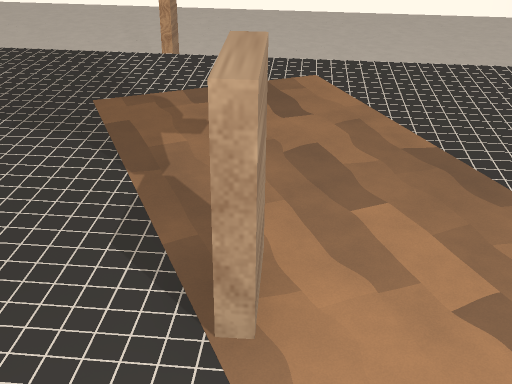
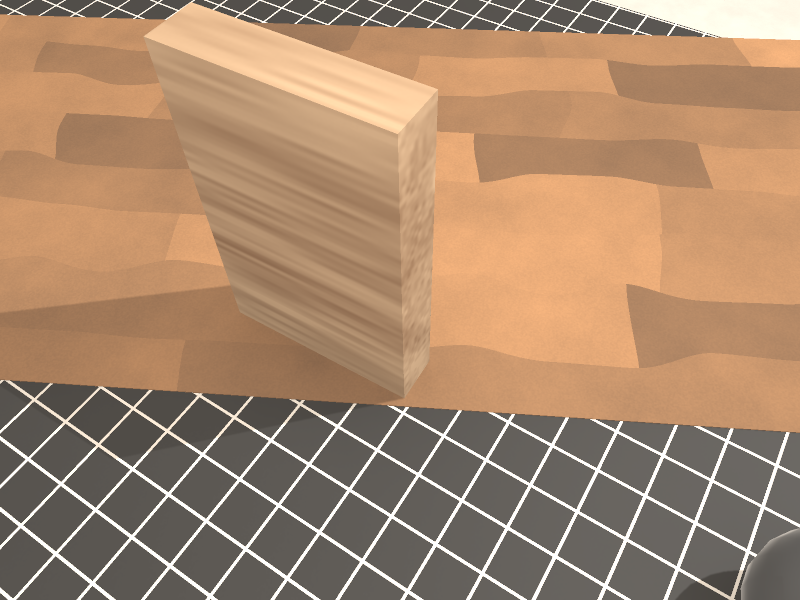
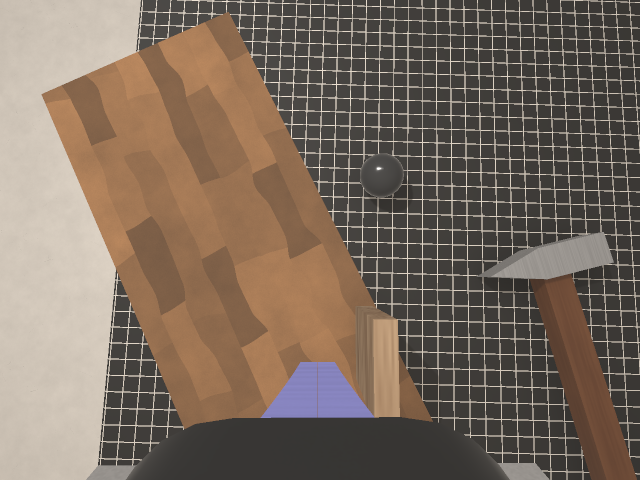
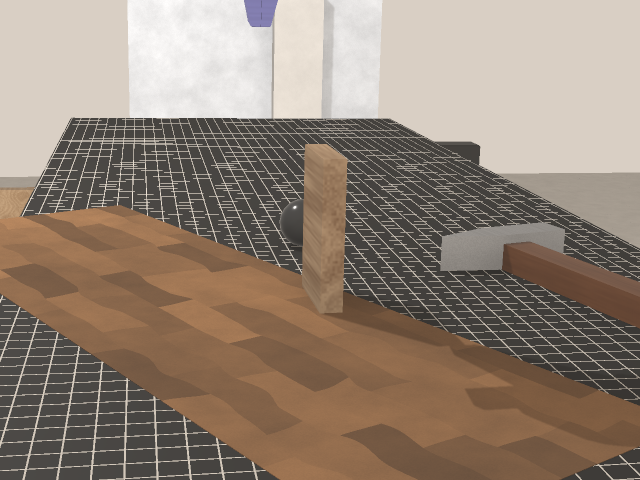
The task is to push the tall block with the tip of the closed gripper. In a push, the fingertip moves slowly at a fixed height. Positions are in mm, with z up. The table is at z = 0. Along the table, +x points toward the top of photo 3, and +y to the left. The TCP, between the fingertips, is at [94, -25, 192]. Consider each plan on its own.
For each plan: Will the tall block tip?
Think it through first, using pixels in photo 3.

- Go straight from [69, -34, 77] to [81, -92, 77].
Center of mass: [373, 354]
Path: [329, 369] to [407, 352]
The push is 77 mm up, and the edge of the base is 9 mm past the center of mass.
Tipping takes table friction over about 0.1, and most tables have more.
Answer: Yes.

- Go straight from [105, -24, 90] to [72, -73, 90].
Center of mass: [373, 354]
Path: [315, 320] to [386, 369]
The push is 90 mm up, and the edge of the base is 9 mm past the center of mass.
Tipping takes table friction over about 0.1, and most tables have more.
Answer: Yes.
